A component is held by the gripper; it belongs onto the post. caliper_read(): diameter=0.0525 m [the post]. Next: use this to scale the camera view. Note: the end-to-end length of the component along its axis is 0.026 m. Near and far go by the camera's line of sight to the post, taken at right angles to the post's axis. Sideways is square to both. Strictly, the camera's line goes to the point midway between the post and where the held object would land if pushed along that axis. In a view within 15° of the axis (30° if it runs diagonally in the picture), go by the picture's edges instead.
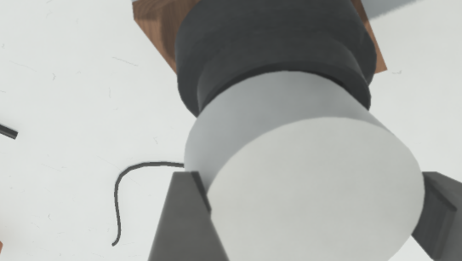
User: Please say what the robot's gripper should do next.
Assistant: Swing the component's tail end 12° to the left and 18° further from the camera, pivoting on its leading end. Move the component 5 mm to the right and 1 mm nearer to the camera. Then slide it straight on.
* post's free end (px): (283, 116)
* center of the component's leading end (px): (274, 153)
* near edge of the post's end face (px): (270, 64)
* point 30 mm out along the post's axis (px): (307, 201)
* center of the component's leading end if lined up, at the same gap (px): (292, 148)
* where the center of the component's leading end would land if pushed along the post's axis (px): (266, 121)
